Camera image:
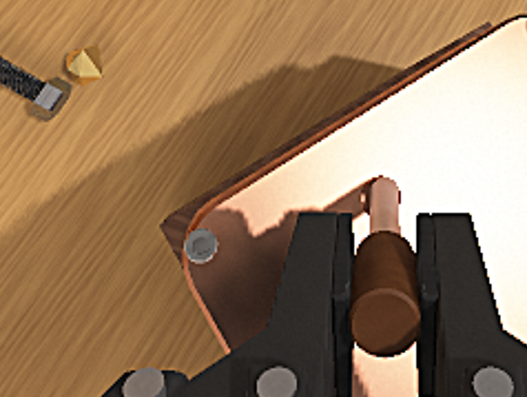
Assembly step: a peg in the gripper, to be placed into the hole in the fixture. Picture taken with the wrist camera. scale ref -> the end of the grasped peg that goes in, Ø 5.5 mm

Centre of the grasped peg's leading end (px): [384, 190]
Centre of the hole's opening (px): [380, 197]
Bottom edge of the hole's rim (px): [380, 216]
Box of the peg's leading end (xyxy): [371, 177, 398, 203]
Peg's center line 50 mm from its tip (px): [384, 324]
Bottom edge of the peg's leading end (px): [384, 203]
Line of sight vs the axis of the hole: 14 degrees

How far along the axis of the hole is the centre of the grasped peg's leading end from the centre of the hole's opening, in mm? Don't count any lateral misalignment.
Can't tell exactly from nearly end-on: probably 0 to 11 mm. A look from the side would help.
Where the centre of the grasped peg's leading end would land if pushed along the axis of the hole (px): [381, 190]

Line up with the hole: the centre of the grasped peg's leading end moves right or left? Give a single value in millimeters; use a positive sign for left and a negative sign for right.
0

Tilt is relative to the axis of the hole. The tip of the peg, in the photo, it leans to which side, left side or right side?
right

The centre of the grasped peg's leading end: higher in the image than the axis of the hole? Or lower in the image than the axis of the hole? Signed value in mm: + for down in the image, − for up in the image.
-1

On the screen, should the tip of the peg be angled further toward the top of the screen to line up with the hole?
No

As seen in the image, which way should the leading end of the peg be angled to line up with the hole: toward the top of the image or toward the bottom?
bottom
